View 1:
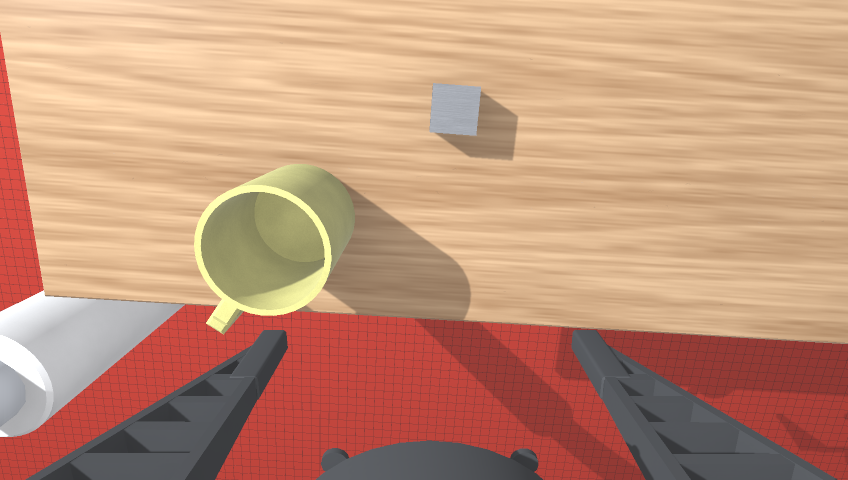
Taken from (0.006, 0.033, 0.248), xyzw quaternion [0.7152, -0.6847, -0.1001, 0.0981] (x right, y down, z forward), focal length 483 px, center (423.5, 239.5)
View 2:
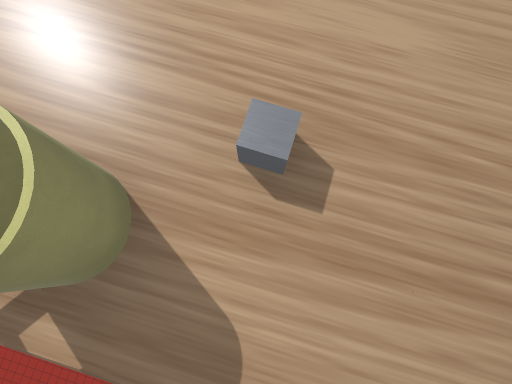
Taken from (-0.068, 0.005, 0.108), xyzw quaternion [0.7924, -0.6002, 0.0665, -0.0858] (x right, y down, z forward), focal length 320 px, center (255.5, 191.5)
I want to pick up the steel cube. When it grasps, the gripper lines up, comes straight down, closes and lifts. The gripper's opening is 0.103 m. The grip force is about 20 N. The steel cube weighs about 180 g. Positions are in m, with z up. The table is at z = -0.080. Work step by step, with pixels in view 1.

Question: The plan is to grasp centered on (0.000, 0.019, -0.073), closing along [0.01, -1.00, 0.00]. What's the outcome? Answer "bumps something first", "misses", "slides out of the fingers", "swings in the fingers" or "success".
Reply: Open fingertips: (370, 109) and (530, 113)
Their height above the table: 0.007 m
Way in: clear.
The fingers overlap it by 0.022 m from their tips.
Width at the pads: 0.028 m
Once gripped, the pads press on it head-on.
Weight: about 180 g
Center of mass: (453, 109), 0.002 m horizontally from the middle of where it's gripped
The pads can hold that.
Answer: success
